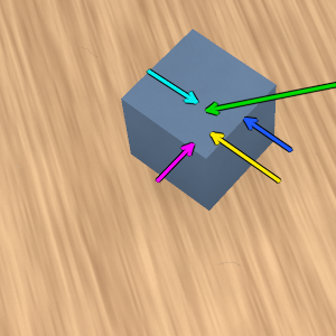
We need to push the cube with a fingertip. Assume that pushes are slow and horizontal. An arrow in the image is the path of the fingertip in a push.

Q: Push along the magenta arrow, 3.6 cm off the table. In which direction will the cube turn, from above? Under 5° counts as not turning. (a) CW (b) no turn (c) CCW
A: c
